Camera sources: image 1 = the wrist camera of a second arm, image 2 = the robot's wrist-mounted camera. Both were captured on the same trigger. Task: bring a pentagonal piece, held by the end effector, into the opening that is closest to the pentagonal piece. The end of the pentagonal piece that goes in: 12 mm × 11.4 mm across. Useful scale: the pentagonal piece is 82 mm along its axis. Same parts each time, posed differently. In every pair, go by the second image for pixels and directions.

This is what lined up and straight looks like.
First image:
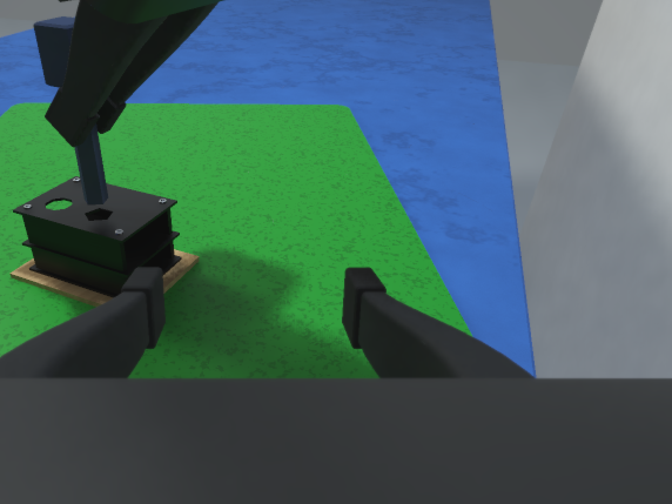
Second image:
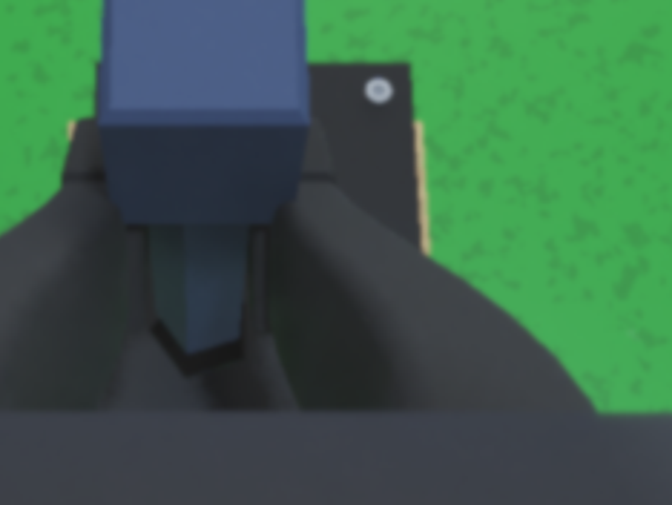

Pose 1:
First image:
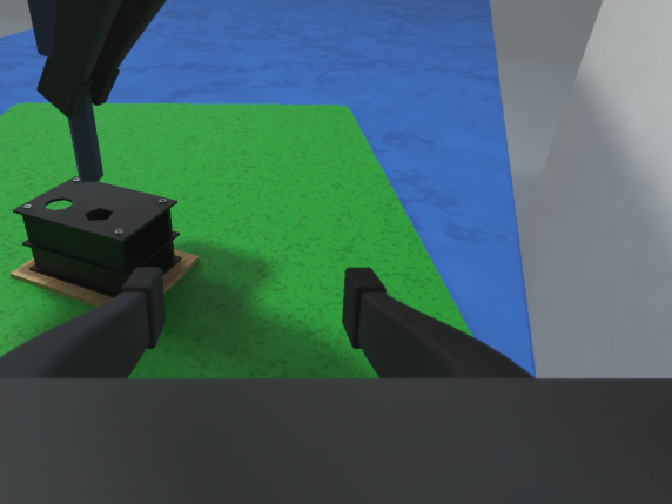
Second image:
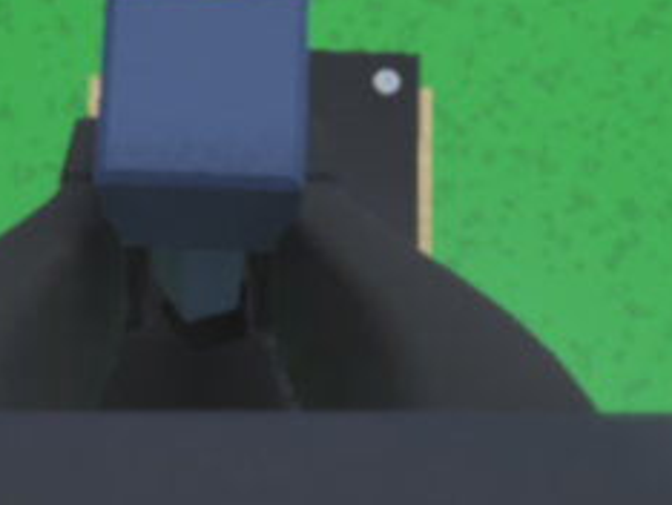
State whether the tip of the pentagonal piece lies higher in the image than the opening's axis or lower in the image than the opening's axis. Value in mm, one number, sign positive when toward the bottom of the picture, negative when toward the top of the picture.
0
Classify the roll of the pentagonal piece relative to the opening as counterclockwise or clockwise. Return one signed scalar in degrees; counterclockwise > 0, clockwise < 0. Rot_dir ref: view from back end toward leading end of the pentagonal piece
0
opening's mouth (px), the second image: (206, 308)
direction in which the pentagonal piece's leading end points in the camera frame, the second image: [0.00, 0.25, 0.97]

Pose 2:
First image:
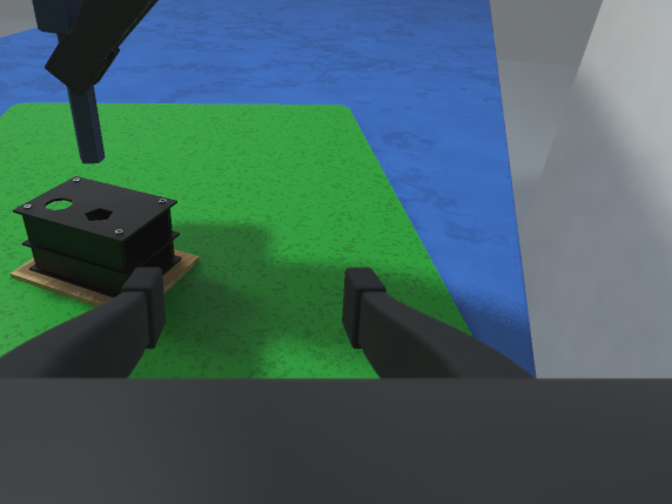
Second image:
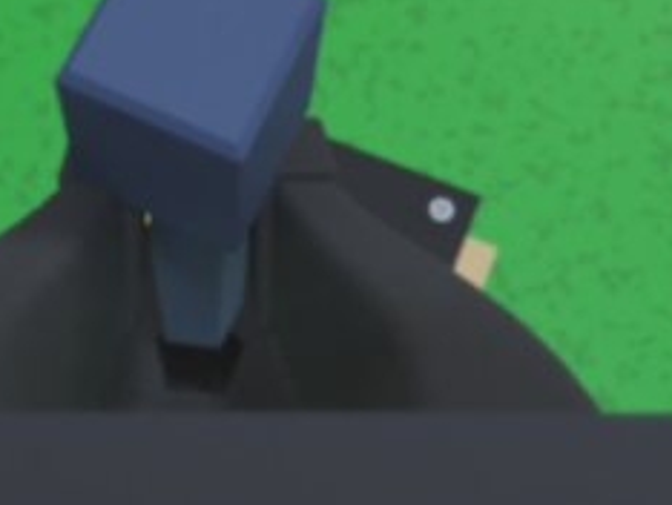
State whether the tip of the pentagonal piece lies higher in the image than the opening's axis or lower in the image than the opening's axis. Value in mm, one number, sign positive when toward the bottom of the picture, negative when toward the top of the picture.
2
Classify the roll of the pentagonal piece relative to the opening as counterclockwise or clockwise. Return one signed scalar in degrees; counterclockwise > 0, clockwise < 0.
-3
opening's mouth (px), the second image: (198, 353)
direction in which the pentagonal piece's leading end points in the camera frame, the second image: [0.01, 0.35, 0.94]

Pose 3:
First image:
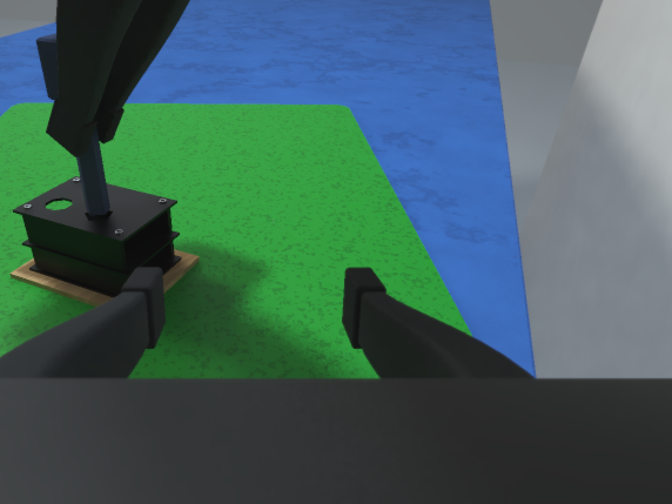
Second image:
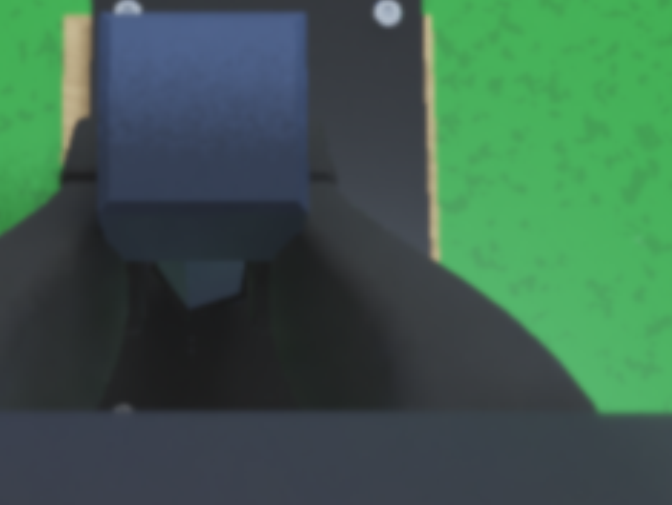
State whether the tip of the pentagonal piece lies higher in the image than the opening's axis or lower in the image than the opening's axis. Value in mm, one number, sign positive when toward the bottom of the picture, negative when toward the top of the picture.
0
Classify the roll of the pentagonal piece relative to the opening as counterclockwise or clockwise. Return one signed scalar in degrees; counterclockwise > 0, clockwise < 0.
0
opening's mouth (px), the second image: (202, 268)
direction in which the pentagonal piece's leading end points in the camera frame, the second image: [0.00, 0.20, 0.98]

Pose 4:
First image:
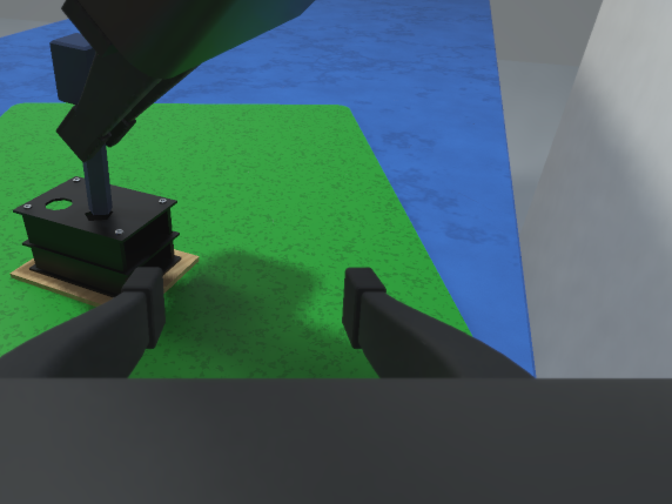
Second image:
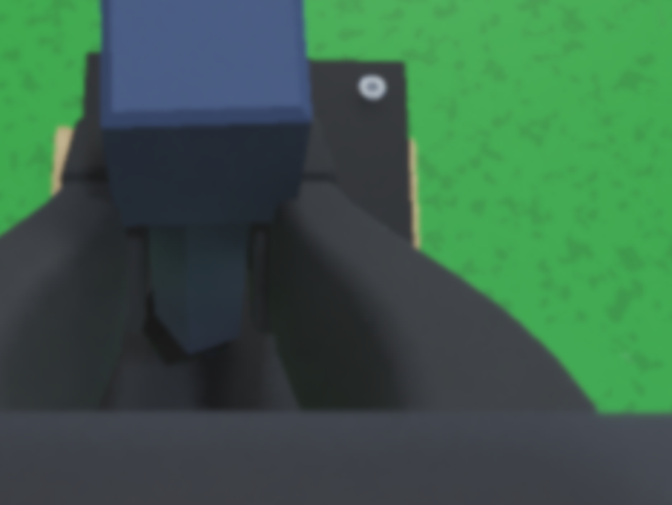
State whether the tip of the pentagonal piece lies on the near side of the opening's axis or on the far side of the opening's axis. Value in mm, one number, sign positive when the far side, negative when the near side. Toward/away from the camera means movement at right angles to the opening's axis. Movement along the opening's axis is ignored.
0
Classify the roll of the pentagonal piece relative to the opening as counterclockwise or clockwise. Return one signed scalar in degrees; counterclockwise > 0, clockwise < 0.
3
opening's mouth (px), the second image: (185, 317)
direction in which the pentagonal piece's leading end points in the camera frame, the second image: [0.00, 0.36, 0.93]

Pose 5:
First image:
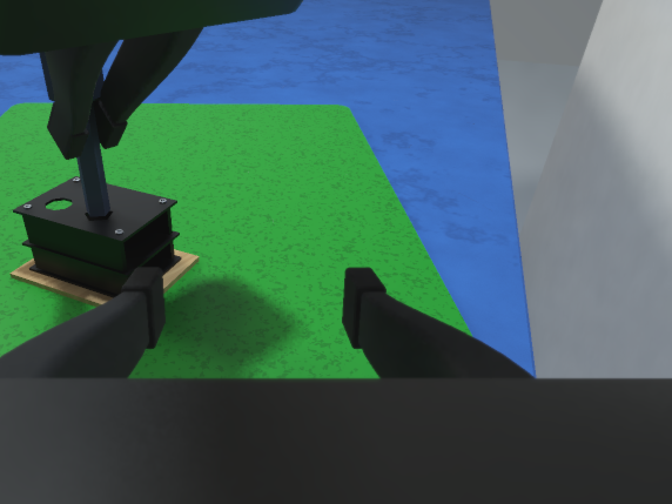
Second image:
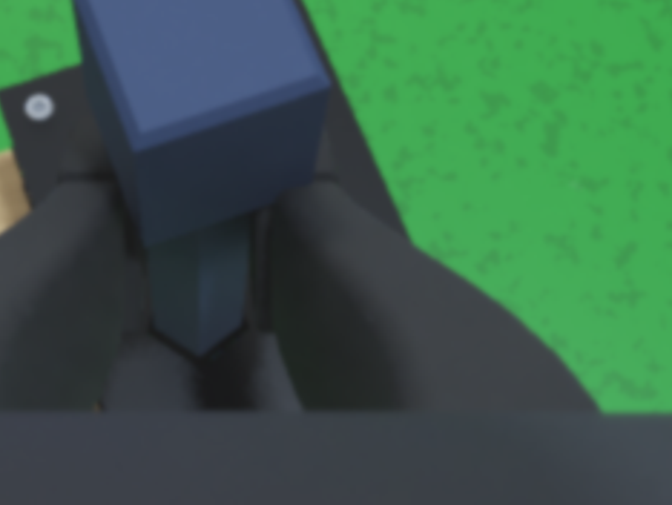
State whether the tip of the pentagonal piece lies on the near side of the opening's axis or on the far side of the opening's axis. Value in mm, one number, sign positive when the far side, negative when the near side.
0
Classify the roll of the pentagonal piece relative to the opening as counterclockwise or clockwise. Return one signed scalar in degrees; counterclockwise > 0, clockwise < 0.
0
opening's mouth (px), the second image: (197, 314)
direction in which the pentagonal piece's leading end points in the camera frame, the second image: [0.00, 0.36, 0.93]
